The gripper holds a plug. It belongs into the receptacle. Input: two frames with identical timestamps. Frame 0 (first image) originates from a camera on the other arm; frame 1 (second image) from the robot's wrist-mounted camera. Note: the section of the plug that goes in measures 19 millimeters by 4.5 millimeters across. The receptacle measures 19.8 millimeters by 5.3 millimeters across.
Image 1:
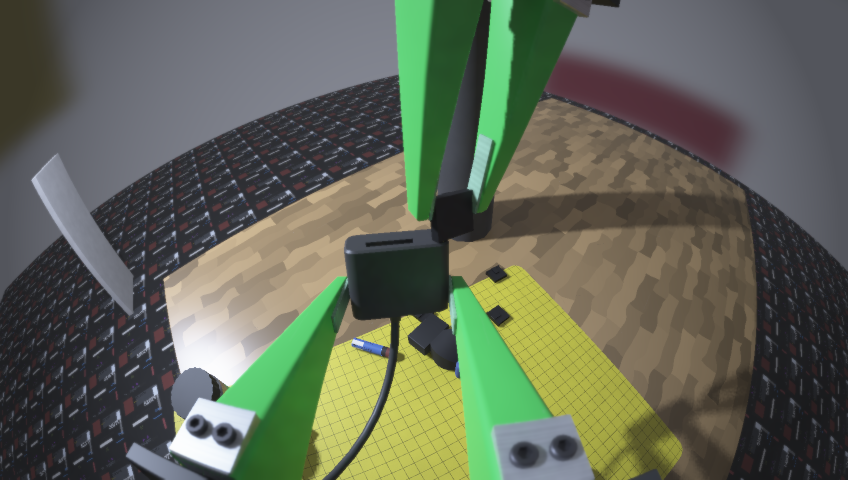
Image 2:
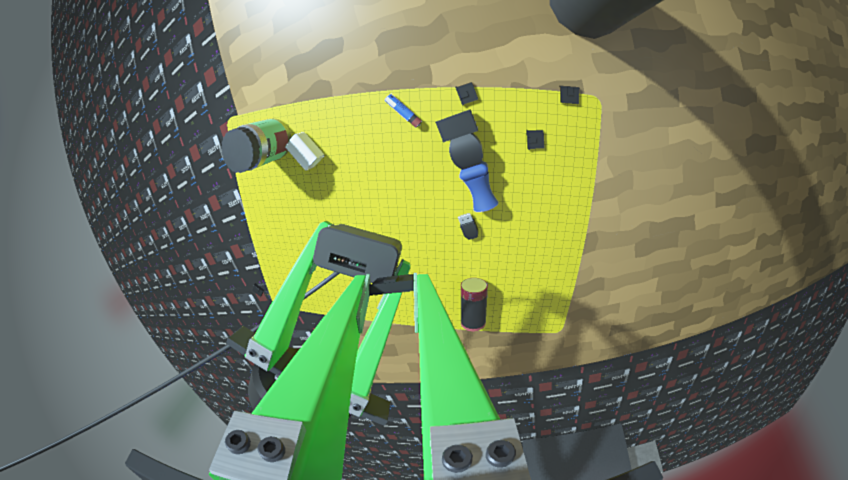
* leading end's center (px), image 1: [453, 235]
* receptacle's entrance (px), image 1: [390, 242]
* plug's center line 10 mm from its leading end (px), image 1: [451, 212]
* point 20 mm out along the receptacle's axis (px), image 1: [387, 194]
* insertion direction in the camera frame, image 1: [0.02, 0.94, 0.33]
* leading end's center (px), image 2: [396, 280]
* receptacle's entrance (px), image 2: [347, 262]
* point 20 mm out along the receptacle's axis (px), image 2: [336, 270]
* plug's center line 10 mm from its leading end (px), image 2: [393, 284]
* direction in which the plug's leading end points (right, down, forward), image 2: [0.07, -0.08, 0.99]
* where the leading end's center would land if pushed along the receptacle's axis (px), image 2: [397, 279]
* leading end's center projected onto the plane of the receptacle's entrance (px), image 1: [453, 238]
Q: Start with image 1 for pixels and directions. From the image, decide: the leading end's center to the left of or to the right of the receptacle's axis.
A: right
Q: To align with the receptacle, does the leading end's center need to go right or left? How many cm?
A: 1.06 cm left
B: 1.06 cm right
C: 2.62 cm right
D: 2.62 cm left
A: D
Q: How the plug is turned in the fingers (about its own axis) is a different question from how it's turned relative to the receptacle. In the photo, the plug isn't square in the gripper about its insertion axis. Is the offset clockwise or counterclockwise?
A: Counterclockwise
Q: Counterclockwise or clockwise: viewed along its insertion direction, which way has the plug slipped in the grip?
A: It has slipped counterclockwise in the grip.
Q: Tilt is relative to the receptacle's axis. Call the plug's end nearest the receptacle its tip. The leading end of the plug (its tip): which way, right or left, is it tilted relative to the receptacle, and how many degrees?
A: Right, 5°
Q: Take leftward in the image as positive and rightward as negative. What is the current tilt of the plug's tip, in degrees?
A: -5°
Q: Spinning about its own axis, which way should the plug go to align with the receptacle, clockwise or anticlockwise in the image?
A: It should go clockwise.
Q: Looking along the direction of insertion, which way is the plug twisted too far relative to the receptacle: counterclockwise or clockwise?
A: counterclockwise
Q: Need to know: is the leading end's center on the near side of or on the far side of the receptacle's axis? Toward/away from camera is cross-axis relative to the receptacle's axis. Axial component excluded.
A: far side
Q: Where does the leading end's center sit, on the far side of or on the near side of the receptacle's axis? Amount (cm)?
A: far side, 0.35 cm
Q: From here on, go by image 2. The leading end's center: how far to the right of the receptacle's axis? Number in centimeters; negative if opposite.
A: 2.51
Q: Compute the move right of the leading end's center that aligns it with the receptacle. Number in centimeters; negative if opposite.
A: -2.51
